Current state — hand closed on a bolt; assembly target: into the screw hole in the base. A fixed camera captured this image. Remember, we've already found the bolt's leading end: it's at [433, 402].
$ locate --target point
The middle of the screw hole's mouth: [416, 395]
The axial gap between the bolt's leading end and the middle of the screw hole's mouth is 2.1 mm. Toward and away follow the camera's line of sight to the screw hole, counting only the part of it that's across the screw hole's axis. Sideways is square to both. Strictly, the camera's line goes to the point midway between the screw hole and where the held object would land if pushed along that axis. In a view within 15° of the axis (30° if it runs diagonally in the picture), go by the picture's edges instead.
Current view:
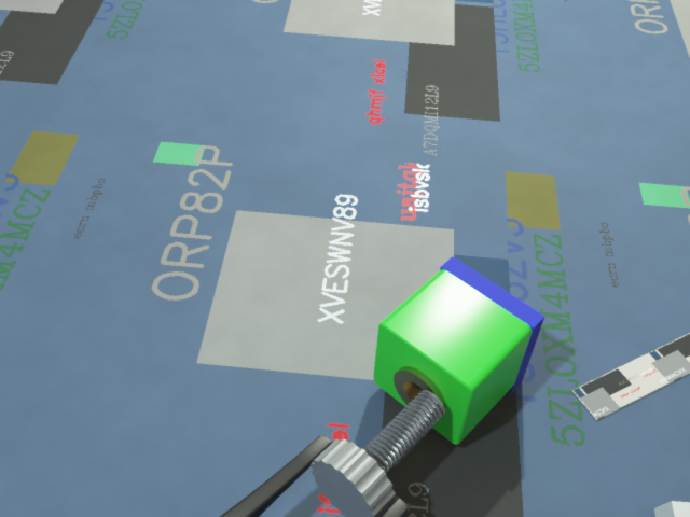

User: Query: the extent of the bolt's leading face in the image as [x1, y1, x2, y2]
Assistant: [421, 390, 444, 414]
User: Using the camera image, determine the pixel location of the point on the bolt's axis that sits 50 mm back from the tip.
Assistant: [364, 470]
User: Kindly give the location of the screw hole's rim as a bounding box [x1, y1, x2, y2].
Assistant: [403, 381, 430, 408]
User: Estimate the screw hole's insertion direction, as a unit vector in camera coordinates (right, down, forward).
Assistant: [0.68, -0.53, 0.51]
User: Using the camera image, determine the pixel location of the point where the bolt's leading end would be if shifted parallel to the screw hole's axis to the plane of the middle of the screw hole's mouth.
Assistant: [435, 399]
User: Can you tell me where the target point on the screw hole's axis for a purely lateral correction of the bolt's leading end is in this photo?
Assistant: [414, 397]
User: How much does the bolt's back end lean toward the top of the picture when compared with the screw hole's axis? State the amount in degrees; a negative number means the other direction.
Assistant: 0
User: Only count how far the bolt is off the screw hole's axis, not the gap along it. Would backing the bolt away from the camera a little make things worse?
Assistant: No
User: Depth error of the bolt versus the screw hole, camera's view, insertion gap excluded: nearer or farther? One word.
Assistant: nearer
